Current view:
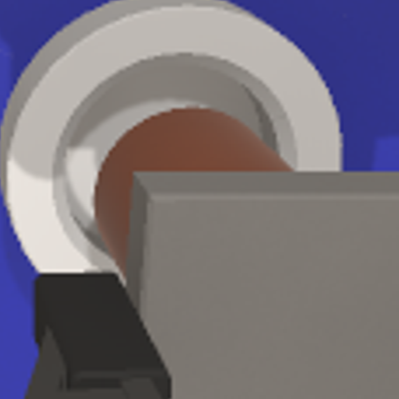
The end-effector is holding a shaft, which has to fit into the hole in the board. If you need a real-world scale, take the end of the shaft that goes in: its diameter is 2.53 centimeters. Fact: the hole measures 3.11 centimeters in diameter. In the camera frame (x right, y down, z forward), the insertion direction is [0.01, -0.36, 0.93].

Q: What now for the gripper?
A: It's lined up and straight, so slide it straight in.

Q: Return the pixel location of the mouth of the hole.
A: [174, 174]

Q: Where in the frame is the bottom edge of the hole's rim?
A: [165, 275]

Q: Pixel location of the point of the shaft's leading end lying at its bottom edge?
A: [176, 281]

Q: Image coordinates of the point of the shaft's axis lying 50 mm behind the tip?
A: [285, 331]

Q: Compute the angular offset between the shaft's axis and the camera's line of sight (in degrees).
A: 21 deg

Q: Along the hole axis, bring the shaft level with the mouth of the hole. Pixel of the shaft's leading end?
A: [173, 181]

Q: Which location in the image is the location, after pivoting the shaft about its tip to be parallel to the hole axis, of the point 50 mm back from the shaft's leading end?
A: [285, 331]
